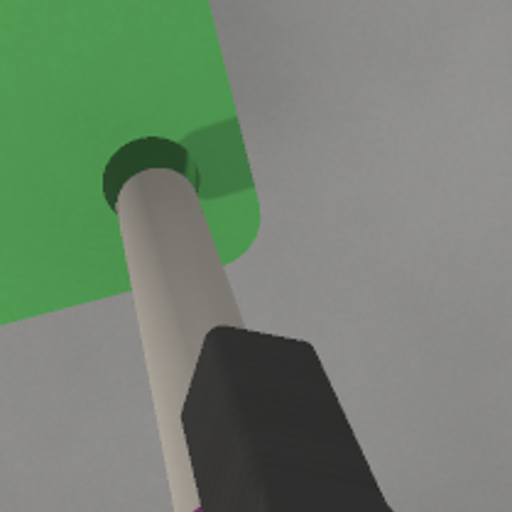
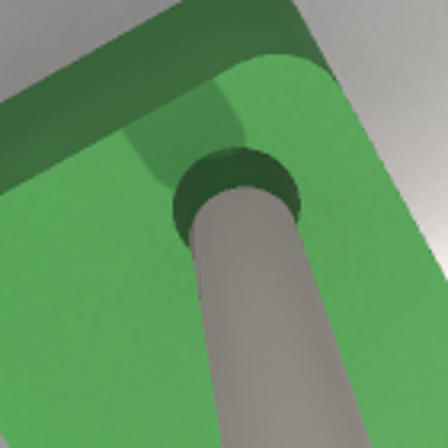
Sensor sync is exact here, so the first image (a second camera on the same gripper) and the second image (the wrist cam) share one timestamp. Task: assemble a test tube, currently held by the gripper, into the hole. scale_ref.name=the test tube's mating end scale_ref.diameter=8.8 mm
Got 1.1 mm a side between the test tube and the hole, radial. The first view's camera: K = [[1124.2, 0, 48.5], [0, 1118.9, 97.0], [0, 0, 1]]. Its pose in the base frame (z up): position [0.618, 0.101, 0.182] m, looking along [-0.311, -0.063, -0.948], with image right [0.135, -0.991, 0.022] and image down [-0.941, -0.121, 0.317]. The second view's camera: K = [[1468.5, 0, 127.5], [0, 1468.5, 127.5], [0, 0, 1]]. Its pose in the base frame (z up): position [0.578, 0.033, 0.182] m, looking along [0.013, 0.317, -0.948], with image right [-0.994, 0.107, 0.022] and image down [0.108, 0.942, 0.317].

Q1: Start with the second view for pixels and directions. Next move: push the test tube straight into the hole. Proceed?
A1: Yes. It's lined up and straight, so guide it straight in.
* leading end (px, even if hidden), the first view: (156, 201)
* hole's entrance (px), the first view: (151, 182)
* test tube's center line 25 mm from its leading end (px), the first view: (188, 316)
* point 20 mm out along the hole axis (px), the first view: (173, 262)
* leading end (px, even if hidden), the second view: (242, 232)
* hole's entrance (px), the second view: (236, 208)
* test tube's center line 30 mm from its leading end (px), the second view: (287, 415)
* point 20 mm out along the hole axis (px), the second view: (261, 308)
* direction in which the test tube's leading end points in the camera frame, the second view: [-0.02, -0.32, 0.95]
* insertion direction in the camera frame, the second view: [-0.02, -0.32, 0.95]
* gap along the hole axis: 5 mm
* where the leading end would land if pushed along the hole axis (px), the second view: (236, 208)
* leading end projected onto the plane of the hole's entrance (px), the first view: (150, 182)
